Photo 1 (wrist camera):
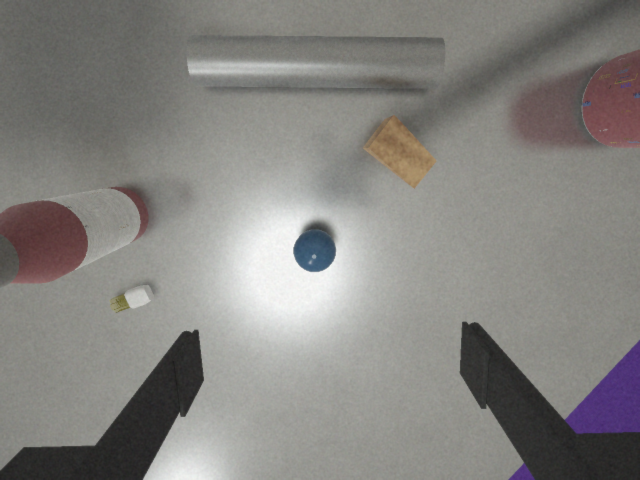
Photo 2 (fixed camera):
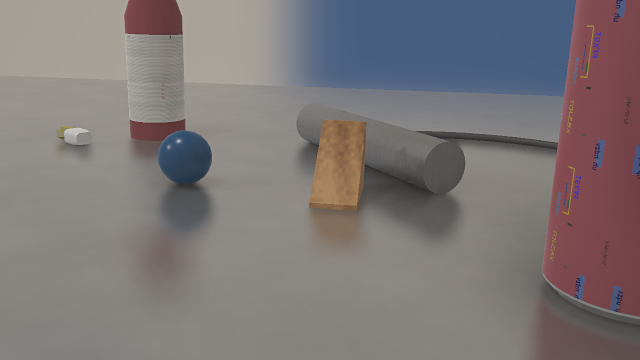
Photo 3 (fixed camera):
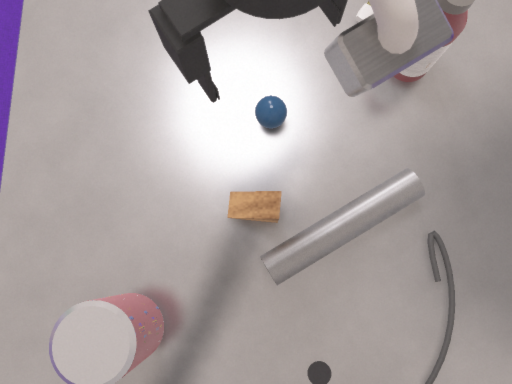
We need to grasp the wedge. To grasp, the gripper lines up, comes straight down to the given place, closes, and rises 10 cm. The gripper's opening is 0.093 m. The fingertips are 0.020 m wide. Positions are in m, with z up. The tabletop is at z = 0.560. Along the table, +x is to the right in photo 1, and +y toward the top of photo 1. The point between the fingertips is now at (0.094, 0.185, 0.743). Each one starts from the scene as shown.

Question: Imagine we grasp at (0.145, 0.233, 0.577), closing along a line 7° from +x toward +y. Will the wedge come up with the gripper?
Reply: No.

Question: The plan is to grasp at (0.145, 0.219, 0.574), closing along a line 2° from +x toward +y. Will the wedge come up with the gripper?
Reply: No

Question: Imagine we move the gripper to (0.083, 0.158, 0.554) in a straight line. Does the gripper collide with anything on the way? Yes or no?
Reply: Yes

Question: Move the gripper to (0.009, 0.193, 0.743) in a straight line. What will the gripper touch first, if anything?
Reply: Nothing
